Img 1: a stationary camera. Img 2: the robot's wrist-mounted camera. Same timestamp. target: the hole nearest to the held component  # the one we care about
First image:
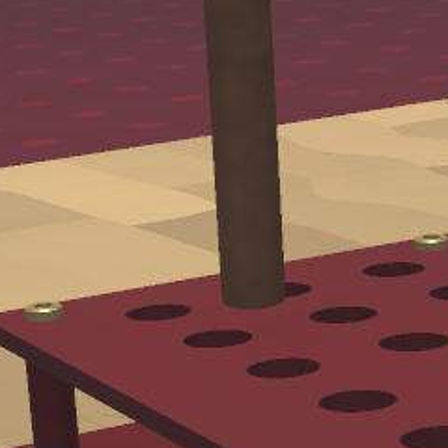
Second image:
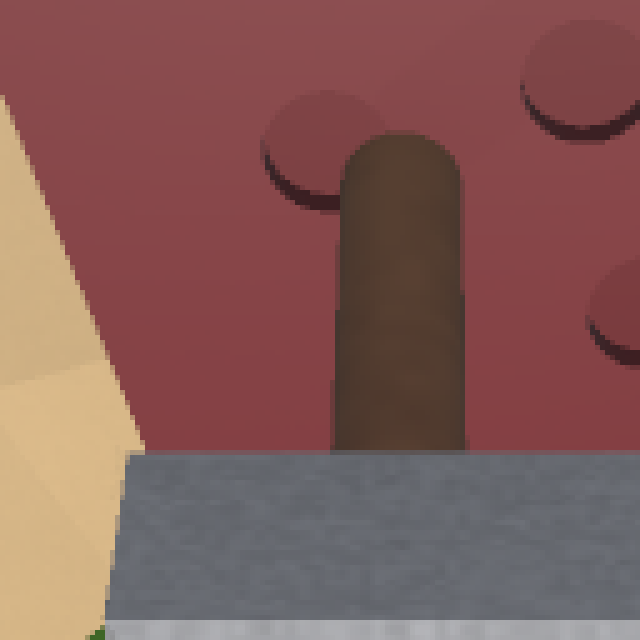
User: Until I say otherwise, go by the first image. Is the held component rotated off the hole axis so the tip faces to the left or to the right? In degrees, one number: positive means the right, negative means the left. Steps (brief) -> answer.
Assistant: Tip at [253, 298]
20 mm back along its center line: [243, 109]
If it were straight, that would be at [239, 104]
The difference has a component of 2.6 px to the right
At about 10.09 px/mm, that's 2.6 / 10.09 = 0.3 mm
Its tail end leans asin(0.3 / 20) = 1° that way, so its tip points to the left
Answer: -1
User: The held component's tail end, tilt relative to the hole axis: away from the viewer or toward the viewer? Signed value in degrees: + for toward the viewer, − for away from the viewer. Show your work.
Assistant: Tip at [253, 298]
20 mm back along its center line: [243, 109]
If it were straight, that would be at [239, 104]
The difference has a component of 3.7 px toward the viewer
At about 1.51 px/mm, that's 3.7 / 1.51 = 2.5 mm
Its tail end leans asin(2.5 / 20) = 7° that way, so its tip points away from the viewer
Answer: 7
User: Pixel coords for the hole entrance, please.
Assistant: [217, 338]
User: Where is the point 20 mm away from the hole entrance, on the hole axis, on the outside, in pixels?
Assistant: [203, 145]
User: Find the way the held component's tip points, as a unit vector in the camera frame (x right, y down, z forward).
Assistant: [0.04, 0.93, 0.37]
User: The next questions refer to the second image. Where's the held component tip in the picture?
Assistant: [401, 184]
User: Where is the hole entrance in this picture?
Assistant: [328, 152]
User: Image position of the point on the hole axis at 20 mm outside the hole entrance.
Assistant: [320, 330]
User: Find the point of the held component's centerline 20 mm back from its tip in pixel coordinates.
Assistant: [399, 413]
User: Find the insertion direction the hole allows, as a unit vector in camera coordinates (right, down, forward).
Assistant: [-0.01, -0.61, 0.79]
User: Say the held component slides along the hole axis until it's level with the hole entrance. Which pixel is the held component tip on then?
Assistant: [401, 152]
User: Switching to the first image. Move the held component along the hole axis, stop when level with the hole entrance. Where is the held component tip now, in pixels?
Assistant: [256, 334]
